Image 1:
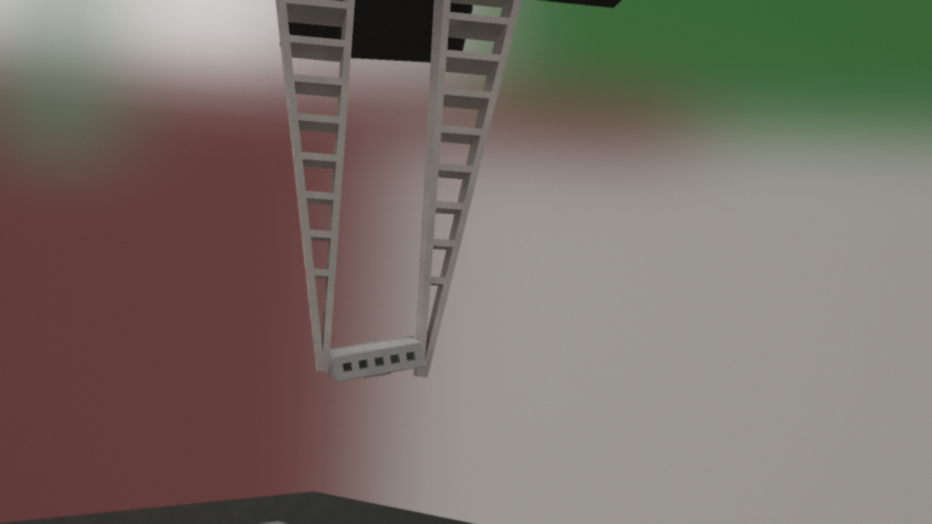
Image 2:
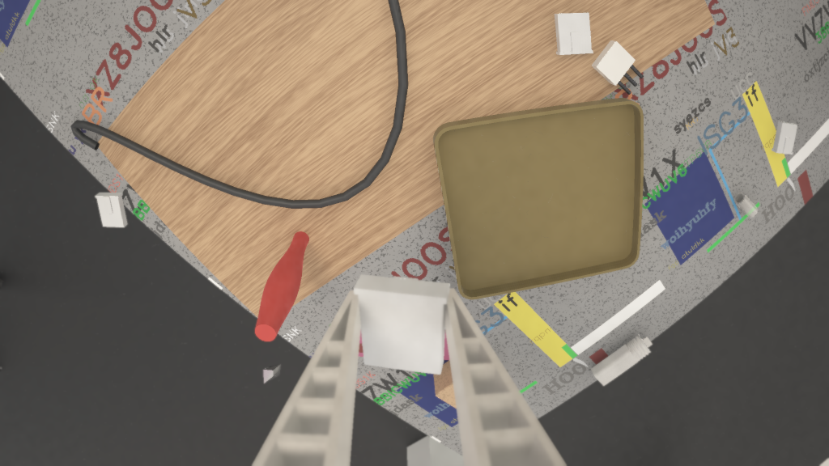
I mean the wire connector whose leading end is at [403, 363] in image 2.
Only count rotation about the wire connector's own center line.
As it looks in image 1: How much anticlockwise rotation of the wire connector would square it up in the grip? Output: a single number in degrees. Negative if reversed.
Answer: -13
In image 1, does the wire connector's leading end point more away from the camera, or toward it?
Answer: Toward
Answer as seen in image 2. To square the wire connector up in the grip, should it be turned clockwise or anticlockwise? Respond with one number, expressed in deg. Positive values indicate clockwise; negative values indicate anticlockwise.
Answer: -13
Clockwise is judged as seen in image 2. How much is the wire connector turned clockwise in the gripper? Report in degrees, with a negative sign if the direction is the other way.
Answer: 13
